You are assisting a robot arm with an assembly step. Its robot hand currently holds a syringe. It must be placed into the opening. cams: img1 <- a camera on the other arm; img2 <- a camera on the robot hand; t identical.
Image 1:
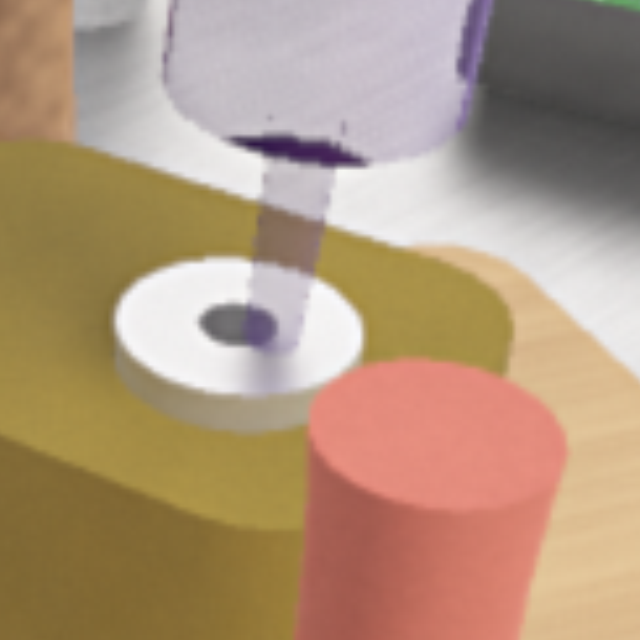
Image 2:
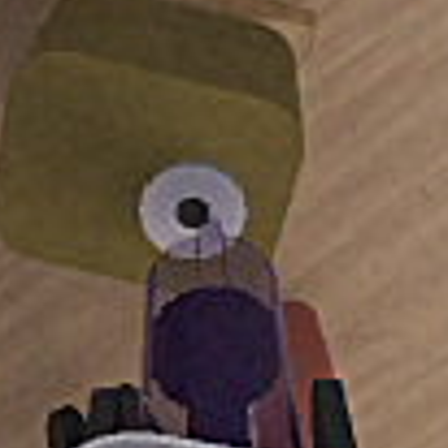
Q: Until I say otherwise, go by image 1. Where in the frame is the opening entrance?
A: (238, 324)
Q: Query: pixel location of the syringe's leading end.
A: (271, 338)
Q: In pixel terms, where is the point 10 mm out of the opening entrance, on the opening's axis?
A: (247, 223)
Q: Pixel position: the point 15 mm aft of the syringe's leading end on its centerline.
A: (296, 186)
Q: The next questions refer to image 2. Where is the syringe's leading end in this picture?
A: (209, 226)
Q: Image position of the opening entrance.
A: (192, 213)
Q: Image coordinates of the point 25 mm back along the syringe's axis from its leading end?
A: (212, 292)
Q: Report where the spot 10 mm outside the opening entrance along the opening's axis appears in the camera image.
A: (189, 236)
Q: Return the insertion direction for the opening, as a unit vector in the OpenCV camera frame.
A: [0.03, -0.48, 0.88]
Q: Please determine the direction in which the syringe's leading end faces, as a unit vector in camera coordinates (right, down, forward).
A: [-0.03, -0.51, 0.86]
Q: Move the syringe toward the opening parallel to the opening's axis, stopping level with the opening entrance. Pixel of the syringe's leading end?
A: (209, 224)
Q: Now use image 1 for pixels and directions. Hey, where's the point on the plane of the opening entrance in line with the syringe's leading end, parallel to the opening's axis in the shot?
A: (270, 347)
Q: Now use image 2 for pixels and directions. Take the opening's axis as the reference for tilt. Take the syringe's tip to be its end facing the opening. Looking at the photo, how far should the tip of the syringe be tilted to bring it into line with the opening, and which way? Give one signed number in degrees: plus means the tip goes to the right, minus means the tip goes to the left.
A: 3°
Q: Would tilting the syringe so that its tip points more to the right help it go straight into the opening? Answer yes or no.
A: yes
